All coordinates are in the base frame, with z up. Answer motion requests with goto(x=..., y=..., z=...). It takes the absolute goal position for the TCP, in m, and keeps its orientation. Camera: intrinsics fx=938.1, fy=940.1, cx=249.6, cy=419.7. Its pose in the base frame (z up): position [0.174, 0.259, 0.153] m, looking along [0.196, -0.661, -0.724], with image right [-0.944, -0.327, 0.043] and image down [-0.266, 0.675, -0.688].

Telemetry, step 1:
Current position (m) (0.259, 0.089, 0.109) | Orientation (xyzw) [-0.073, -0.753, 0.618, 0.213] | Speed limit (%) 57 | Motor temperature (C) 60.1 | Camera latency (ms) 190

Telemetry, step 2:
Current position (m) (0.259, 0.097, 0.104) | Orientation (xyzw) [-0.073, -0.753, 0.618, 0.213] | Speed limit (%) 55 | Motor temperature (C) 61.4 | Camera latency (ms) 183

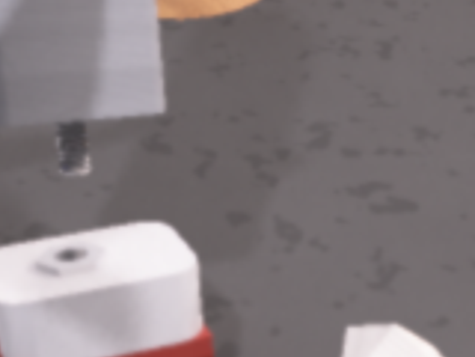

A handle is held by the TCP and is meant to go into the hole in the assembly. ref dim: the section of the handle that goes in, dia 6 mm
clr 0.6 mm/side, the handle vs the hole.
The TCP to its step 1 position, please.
goto(x=0.259, y=0.089, z=0.109)
